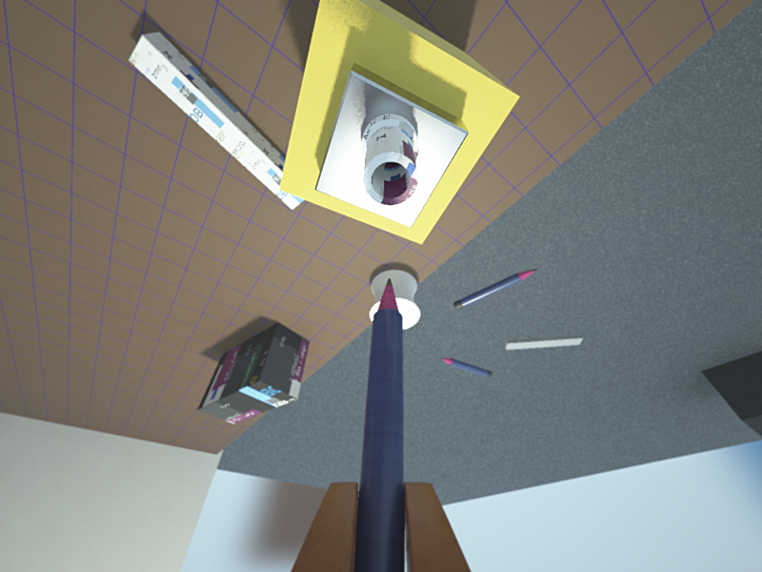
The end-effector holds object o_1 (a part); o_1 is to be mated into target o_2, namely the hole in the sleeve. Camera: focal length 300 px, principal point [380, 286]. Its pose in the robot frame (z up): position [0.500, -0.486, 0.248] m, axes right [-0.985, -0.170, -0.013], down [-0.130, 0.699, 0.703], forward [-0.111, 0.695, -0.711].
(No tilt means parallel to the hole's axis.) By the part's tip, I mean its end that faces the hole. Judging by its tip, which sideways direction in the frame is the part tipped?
Right
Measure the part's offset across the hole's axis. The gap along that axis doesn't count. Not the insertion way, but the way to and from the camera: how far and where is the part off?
38.4 mm too far from the camera
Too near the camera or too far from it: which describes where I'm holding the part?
Too far from it.
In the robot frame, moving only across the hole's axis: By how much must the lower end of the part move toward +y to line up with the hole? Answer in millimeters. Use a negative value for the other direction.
-37.8
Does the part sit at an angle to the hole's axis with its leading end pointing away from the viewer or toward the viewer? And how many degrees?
Toward, 1°
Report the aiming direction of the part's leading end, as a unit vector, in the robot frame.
[-0.03, -0.02, -1.00]
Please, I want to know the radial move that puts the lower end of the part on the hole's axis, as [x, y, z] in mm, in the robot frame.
[6.9, -37.8, 0.0]
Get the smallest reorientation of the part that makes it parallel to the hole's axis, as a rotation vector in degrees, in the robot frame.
[1, -2, 0]
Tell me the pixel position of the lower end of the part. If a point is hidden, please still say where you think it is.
[389, 279]
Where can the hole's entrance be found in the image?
[390, 180]
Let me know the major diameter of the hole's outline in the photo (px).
38 px
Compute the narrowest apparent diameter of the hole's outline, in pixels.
37 px
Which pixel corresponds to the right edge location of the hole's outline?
[409, 180]
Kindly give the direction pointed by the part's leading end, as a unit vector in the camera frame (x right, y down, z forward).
[0.05, -0.72, 0.70]
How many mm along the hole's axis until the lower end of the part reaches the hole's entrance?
3.5 mm
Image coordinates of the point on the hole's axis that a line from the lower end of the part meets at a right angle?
[390, 186]
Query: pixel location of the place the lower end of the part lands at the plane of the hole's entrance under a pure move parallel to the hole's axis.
[389, 273]
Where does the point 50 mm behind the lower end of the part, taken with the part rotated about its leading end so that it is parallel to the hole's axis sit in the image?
[390, 406]
